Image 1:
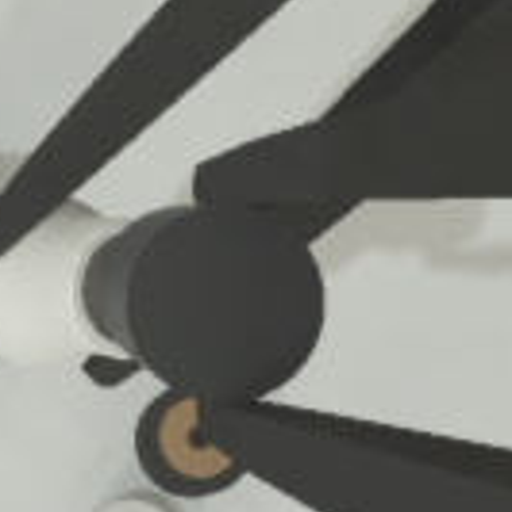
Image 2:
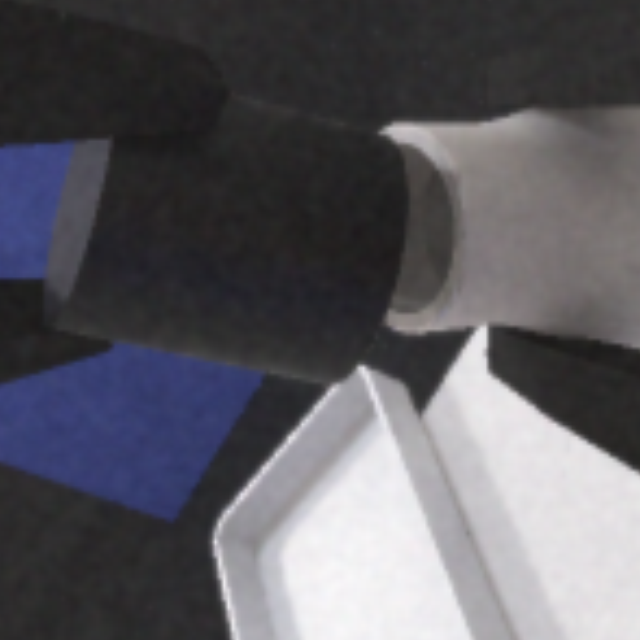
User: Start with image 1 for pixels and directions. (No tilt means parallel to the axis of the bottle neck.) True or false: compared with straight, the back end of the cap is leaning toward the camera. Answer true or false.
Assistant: true

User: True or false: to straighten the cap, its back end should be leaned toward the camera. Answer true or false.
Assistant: false

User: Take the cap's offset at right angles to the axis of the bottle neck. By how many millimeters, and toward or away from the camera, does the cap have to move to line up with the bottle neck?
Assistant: 4.2 mm toward the camera.

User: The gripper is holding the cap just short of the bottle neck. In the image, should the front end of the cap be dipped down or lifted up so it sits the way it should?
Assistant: down
